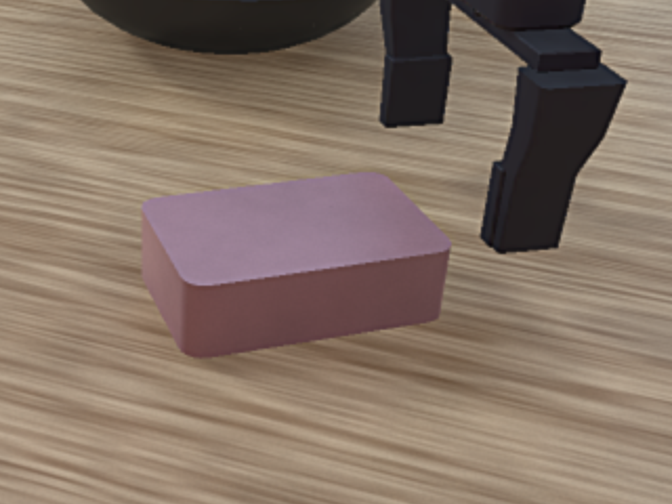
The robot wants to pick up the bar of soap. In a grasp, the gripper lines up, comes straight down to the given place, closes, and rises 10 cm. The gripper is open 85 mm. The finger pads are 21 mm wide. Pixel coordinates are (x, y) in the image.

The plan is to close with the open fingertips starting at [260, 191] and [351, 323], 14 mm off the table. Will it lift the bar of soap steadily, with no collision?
Yes
